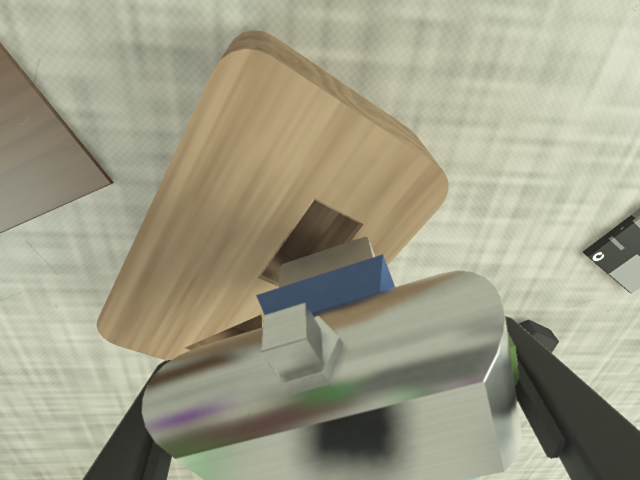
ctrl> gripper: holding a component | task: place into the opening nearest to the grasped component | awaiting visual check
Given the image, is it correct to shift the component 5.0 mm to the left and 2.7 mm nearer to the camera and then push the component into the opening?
No. Roll the component 36° anticlockwise, as seen from its back end. Then make that move, and push it straight in.
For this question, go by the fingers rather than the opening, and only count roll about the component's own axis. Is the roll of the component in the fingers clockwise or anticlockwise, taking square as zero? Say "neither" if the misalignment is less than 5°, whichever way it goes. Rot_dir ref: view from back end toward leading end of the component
anticlockwise
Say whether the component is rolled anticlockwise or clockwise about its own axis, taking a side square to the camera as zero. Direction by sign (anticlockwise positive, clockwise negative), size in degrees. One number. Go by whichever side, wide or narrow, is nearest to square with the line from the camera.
16
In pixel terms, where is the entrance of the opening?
[308, 251]
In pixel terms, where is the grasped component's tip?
[329, 263]
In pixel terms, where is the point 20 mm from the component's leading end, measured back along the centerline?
[336, 323]
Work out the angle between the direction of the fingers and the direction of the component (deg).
3°
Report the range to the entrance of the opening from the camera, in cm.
10.3 cm
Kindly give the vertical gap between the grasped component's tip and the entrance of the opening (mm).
2.5 mm
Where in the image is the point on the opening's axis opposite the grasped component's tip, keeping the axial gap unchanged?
[309, 257]
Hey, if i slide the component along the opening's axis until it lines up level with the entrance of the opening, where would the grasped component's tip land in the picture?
[328, 257]
